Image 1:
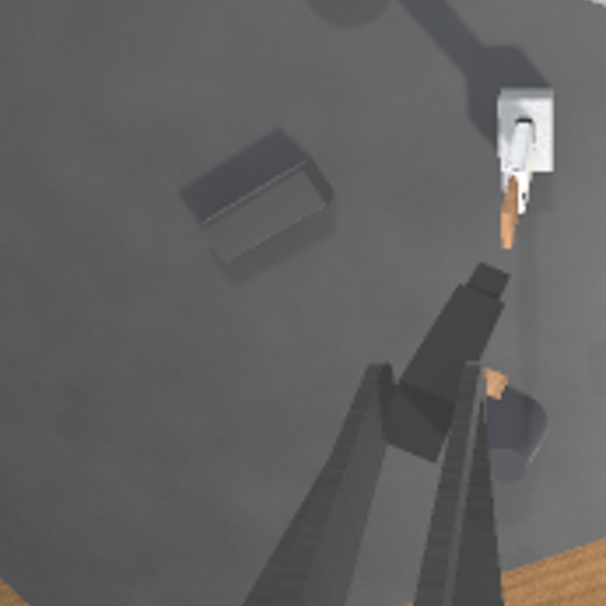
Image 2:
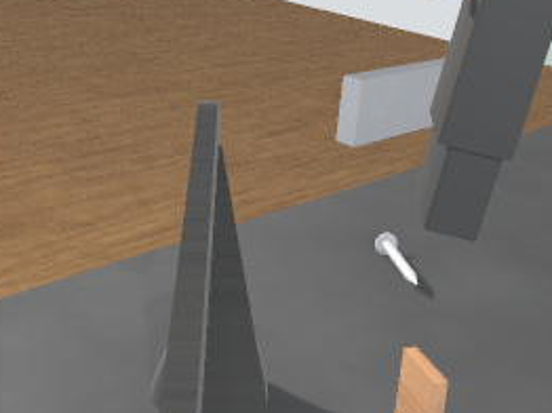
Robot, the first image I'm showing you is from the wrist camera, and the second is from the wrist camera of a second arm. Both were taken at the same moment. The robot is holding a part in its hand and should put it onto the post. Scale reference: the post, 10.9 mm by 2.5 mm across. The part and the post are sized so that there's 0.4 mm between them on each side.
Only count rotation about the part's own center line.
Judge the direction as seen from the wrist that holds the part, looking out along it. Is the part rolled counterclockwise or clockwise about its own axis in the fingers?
Clockwise
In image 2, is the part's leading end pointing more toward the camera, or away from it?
Away
